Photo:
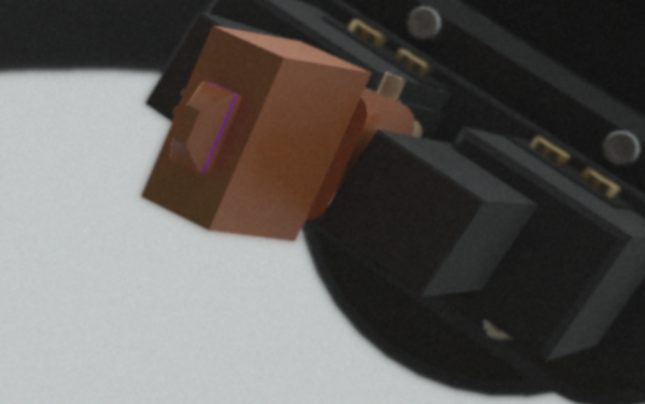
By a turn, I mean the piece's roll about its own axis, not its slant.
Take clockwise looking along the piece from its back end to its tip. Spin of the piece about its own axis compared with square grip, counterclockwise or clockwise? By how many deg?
Clockwise, 9°

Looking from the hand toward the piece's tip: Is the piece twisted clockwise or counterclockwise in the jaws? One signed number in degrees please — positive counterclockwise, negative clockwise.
-9

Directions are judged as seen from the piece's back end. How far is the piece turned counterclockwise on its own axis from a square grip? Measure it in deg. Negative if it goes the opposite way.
-9
